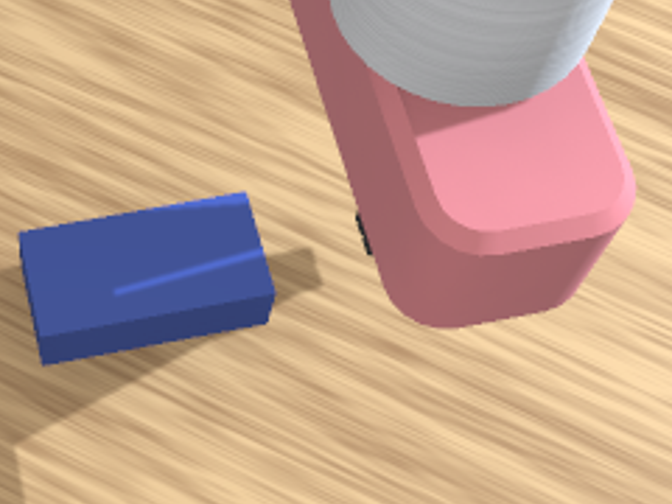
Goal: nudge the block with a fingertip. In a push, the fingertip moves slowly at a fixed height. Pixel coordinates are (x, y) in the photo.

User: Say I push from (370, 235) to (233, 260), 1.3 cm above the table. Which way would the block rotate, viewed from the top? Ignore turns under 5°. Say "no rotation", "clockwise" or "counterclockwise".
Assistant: no rotation

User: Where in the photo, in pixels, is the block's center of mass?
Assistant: (144, 278)
